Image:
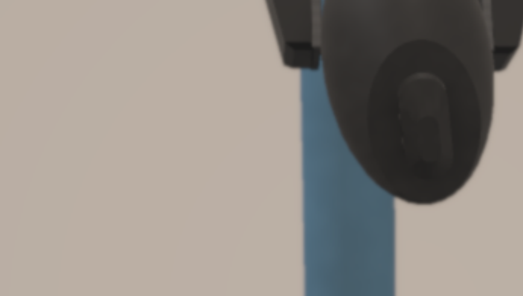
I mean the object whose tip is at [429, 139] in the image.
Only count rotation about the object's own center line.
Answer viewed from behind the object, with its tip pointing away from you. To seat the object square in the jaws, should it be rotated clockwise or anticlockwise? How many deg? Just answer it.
10 degrees anticlockwise
